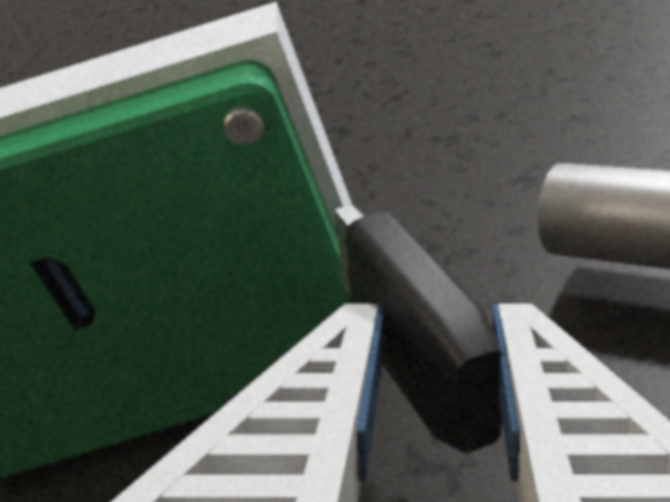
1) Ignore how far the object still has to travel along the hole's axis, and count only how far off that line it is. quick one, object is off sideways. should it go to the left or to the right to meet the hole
to the left

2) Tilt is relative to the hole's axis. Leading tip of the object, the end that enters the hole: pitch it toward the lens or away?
Toward the lens

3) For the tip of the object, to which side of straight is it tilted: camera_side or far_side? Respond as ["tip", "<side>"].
["tip", "far_side"]

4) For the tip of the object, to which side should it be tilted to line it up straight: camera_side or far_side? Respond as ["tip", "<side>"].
["tip", "camera_side"]

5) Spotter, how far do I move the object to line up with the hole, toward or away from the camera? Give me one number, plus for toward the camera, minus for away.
-15.8 mm

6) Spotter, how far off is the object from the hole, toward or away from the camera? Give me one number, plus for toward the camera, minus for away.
+15.8 mm

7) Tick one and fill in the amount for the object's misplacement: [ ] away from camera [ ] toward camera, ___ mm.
Toward camera, 15.8 mm

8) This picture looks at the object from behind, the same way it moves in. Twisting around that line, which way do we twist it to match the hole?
Counterclockwise.

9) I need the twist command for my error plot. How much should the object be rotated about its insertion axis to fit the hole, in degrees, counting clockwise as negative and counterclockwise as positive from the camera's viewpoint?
14°

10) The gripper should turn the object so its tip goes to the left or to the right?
So the tip goes to the right.

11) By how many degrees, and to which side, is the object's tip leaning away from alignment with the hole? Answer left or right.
16 degrees, left

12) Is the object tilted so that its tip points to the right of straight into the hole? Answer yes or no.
no
